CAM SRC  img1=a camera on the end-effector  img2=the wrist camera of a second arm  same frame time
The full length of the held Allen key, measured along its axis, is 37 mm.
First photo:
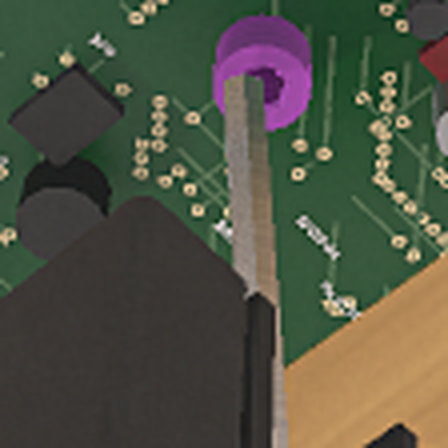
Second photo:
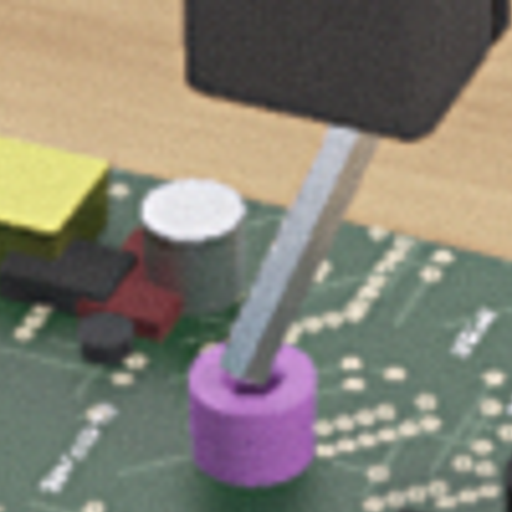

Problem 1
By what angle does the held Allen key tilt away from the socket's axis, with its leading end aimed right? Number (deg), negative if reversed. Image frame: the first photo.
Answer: -6
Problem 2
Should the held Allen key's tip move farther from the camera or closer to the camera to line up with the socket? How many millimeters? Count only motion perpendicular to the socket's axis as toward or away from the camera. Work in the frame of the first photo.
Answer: 1 mm farther
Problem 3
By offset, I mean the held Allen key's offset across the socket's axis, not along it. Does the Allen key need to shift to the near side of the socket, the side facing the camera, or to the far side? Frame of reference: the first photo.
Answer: far
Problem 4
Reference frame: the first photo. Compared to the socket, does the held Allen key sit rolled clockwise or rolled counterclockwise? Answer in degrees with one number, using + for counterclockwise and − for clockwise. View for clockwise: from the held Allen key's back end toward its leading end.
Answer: +17
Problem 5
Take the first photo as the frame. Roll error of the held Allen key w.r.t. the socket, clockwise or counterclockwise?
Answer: Counterclockwise
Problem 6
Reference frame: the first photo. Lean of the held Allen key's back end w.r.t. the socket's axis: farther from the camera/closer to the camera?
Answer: Farther
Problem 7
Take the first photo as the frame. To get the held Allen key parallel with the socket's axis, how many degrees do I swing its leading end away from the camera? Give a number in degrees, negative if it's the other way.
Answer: +30
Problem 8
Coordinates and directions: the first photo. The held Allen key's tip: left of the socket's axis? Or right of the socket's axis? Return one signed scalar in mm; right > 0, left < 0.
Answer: -1
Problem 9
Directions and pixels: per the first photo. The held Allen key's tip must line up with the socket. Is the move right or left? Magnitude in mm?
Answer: 1 mm right
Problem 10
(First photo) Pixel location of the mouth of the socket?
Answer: [262, 88]
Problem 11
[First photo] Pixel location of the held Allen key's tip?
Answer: [242, 83]
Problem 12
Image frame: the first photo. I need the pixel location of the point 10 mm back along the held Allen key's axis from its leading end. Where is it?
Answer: [250, 202]
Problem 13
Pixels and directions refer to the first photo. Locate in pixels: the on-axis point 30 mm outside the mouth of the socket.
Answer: [251, 325]
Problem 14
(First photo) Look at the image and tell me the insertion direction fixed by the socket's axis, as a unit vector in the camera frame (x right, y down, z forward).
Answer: [0.00, -0.46, 0.89]
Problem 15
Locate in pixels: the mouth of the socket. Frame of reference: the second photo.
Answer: [252, 377]
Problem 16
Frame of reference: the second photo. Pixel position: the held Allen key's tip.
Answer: [240, 373]
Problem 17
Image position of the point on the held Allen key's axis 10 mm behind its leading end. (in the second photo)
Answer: [313, 219]
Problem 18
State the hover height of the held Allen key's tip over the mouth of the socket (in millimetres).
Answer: 2
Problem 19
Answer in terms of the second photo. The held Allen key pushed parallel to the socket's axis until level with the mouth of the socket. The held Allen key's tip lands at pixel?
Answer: [240, 396]
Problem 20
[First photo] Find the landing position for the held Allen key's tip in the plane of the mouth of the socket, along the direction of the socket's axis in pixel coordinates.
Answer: [243, 72]
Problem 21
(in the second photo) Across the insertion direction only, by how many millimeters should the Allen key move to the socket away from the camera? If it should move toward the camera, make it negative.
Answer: +2 mm
